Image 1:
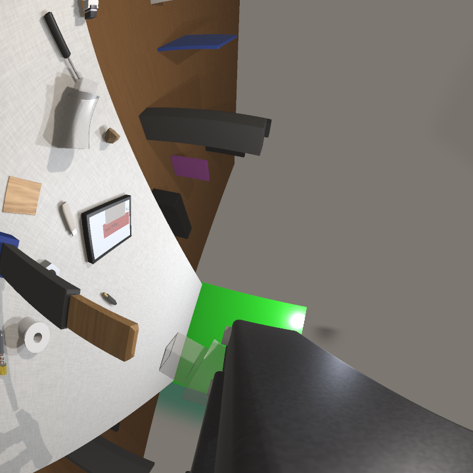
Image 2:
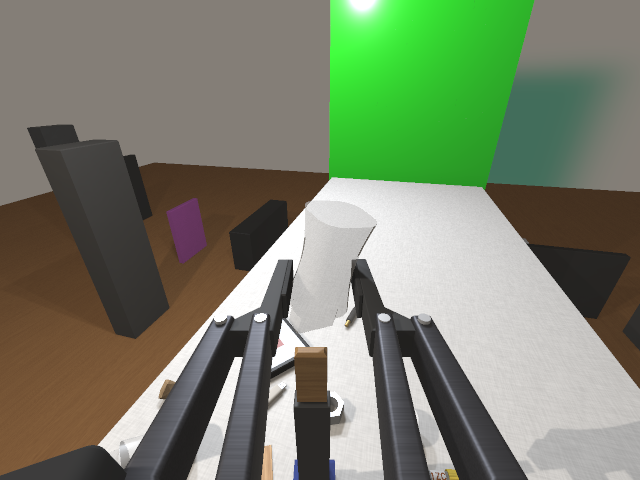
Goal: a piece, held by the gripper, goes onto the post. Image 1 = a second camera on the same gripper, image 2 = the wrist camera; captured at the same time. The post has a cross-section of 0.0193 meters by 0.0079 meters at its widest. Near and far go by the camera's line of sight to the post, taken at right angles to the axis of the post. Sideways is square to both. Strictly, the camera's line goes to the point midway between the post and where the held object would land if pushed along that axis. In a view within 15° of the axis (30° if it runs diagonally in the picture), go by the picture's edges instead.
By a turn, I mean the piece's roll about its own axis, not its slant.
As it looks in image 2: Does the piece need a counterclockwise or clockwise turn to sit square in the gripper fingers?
Clockwise
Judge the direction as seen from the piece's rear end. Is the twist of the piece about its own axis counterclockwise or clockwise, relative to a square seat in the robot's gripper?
Counterclockwise
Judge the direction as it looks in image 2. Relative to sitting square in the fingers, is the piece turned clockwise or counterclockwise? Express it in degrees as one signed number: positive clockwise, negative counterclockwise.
-29
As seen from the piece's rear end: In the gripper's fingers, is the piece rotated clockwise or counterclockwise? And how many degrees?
Counterclockwise, 29°
